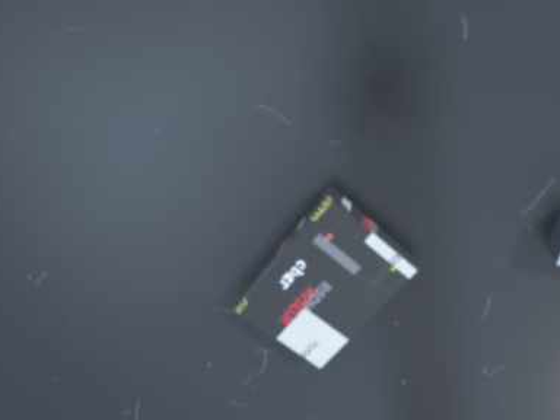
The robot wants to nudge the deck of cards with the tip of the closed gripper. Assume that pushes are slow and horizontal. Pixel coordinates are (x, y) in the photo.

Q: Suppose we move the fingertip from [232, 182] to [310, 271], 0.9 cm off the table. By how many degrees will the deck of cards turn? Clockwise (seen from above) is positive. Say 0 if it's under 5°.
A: 0
